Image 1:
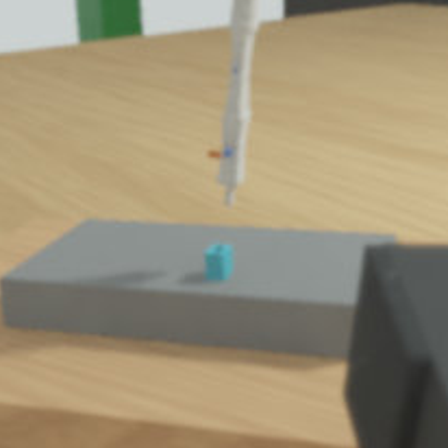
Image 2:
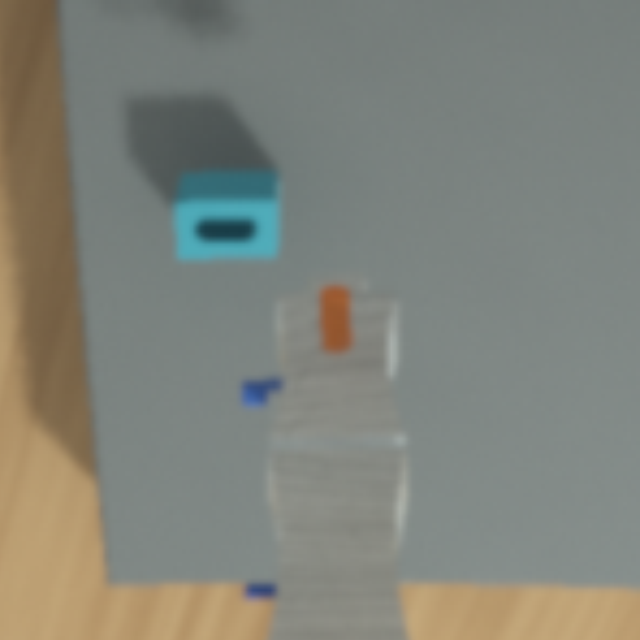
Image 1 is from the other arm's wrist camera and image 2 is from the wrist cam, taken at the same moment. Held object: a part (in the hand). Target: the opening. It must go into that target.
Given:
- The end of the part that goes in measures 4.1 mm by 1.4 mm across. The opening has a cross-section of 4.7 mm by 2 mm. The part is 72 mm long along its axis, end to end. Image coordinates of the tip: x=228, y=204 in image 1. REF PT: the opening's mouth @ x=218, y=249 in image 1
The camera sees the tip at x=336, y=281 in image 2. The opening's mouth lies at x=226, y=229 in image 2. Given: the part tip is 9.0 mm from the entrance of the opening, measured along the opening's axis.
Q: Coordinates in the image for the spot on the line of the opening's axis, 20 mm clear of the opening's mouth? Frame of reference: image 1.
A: x=214, y=169
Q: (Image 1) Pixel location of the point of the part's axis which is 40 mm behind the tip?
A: x=242, y=41
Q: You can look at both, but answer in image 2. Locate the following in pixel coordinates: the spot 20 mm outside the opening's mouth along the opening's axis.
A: x=208, y=340
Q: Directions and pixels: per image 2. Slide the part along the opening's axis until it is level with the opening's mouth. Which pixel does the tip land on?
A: x=337, y=235
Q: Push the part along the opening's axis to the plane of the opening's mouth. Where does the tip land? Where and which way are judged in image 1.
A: x=230, y=239
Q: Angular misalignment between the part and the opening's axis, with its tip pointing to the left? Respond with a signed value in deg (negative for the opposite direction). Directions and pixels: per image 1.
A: 6.7
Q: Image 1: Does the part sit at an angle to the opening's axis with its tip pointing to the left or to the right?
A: left
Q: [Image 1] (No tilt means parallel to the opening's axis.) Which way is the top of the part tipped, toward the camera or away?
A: toward
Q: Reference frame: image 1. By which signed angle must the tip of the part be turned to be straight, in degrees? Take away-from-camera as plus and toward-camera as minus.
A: -1.9°
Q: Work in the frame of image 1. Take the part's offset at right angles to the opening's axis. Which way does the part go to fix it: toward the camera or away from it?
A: Toward the camera, 7.5 mm.
